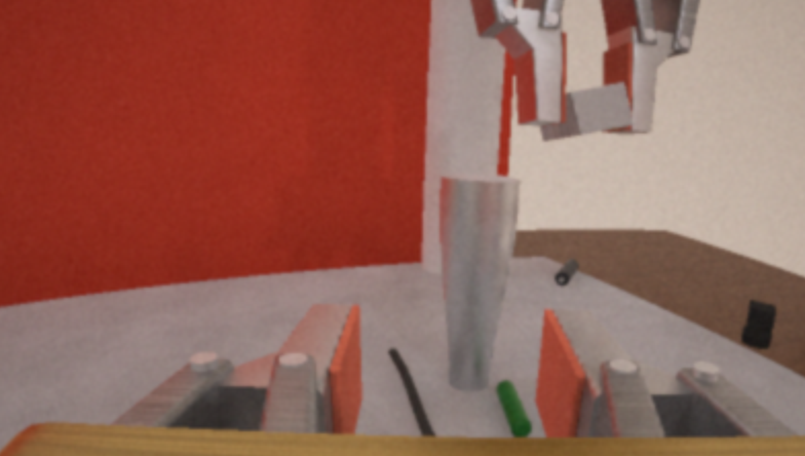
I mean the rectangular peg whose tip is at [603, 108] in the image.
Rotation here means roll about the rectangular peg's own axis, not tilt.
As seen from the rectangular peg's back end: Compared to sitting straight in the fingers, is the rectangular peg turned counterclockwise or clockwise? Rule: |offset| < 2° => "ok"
clockwise
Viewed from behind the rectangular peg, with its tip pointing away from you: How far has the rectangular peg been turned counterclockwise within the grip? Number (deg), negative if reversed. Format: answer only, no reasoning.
-16
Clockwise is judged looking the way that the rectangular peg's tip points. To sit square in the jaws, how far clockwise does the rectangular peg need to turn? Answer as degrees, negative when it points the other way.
-16
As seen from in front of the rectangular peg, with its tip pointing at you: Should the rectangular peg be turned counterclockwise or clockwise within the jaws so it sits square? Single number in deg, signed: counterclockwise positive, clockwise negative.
-16
